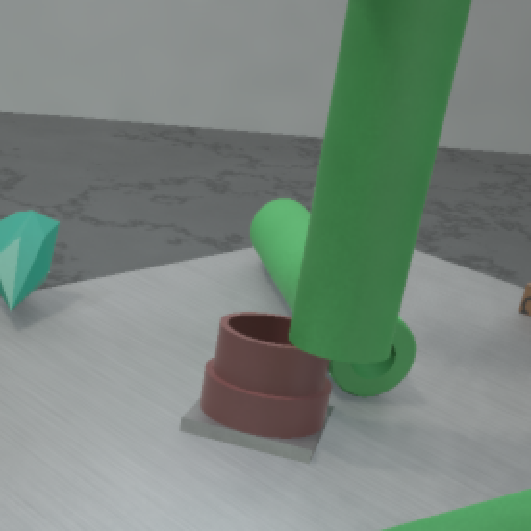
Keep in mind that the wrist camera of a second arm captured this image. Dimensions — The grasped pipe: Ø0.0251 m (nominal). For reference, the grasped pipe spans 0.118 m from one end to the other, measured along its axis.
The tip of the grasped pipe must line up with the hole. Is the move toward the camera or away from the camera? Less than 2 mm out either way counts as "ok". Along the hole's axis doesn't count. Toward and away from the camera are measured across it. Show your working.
Tip at [338, 345], hole at [277, 329]
Gap along the axis ≈ 0.3 mm
Pushed straight in, it lands at [338, 346]
Its miss has a component of 5.7 px toward the camera
Scale that way ≈ 1.11 px/mm
Offset = 5.7 / 1.11 = 5.1 mm
=> away
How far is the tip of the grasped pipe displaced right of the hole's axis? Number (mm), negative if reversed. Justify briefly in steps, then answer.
Tip at [338, 345], hole at [277, 329]
Gap along the axis ≈ 0.3 mm
Pushed straight in, it lands at [338, 346]
Its miss has a component of 63.6 px right
Scale that way ≈ 4.02 px/mm
Offset = 63.6 / 4.02 = 15.8 mm
=> 15.8
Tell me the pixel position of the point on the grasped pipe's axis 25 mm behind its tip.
[359, 243]
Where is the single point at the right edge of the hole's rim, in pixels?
[326, 338]
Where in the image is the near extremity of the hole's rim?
[272, 343]
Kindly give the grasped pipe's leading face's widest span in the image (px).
102 px
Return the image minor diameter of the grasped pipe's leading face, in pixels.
29 px
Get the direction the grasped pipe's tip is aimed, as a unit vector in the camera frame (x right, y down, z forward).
[-0.13, 0.90, 0.43]
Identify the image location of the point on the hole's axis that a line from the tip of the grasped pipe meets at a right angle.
[277, 328]
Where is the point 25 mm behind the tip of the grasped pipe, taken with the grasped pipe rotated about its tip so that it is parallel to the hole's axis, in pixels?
[360, 243]
